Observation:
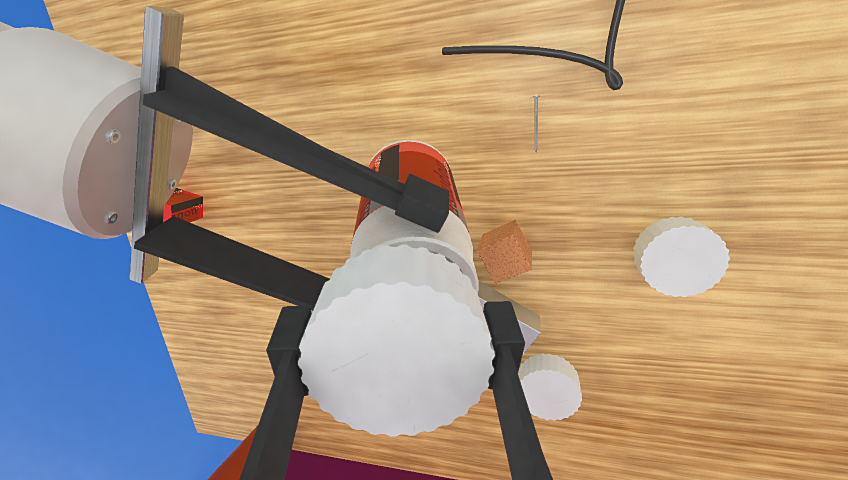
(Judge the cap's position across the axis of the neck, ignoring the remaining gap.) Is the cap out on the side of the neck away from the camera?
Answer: No
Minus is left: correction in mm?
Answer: 5.7 mm
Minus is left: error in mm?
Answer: -5.7 mm
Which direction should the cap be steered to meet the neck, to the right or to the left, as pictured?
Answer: It should be steered to the right.
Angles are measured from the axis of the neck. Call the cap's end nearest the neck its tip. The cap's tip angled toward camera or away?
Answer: away
